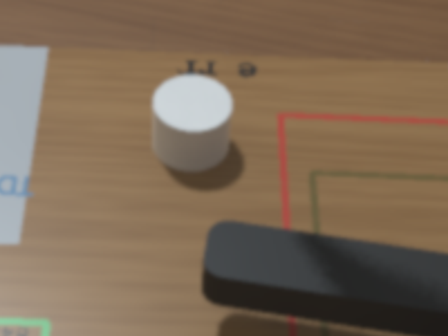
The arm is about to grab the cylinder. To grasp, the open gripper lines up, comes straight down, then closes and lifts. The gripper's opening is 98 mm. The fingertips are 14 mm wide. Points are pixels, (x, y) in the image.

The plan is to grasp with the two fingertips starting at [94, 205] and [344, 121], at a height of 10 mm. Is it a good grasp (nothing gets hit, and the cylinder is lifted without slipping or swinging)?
No.
